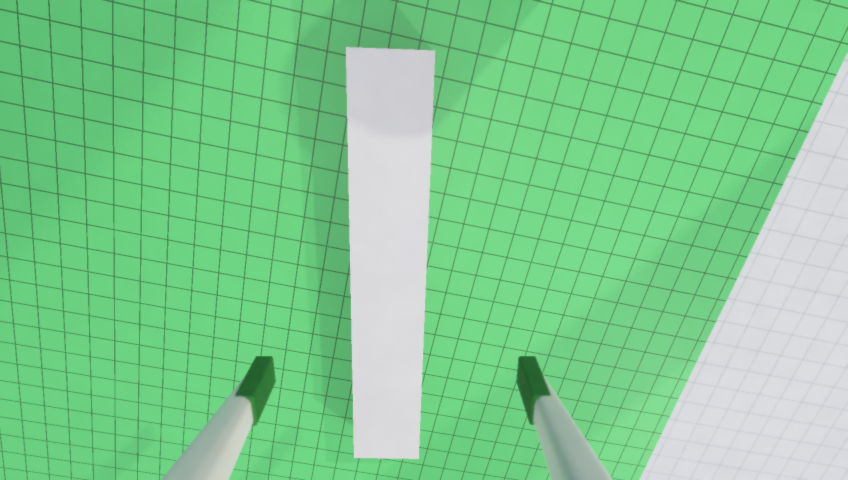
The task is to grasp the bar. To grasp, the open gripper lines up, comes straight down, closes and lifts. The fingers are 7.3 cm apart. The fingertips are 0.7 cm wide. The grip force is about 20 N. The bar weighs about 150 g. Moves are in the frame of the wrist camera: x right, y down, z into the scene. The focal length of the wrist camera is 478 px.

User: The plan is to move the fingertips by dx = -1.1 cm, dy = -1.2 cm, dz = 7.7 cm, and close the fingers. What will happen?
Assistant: The fingers miss it, and close on air.

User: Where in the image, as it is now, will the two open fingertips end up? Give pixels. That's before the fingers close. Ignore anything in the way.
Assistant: (303, 297) and (461, 298)

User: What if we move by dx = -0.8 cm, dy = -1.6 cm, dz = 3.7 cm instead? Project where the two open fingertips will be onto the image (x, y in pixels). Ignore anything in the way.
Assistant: (283, 300) and (476, 301)

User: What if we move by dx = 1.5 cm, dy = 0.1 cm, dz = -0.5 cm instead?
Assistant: (320, 377) and (570, 376)

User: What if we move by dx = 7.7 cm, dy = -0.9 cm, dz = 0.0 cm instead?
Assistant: (531, 338) and (771, 338)

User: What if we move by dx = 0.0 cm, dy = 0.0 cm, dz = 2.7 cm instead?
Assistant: (298, 348) and (502, 348)
